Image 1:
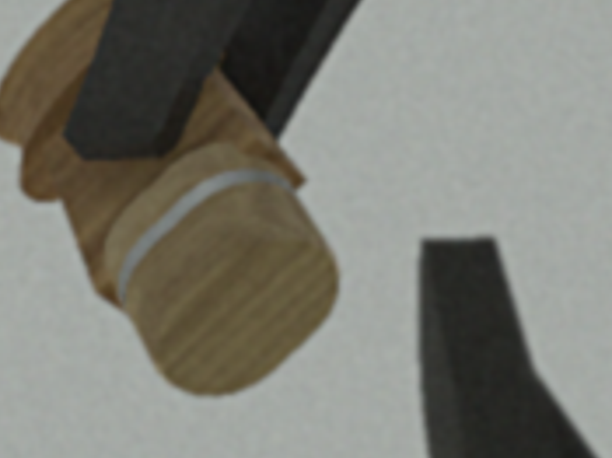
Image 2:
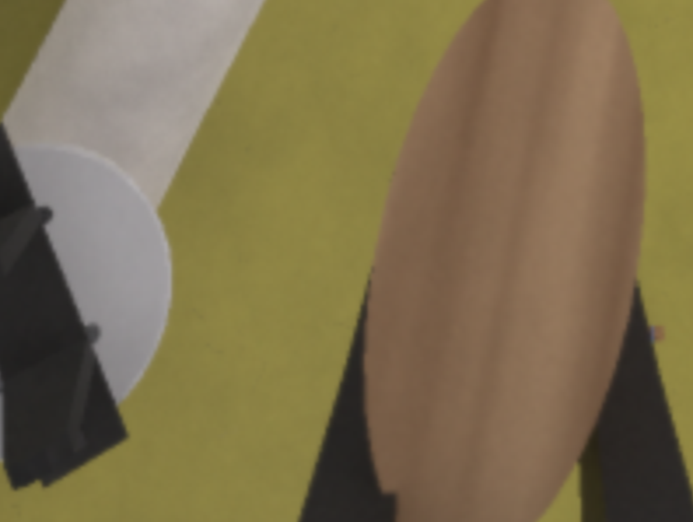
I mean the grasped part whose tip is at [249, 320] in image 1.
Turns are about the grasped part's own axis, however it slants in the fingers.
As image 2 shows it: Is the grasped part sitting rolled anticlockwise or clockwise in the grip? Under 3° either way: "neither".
clockwise

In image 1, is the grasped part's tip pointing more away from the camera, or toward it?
toward
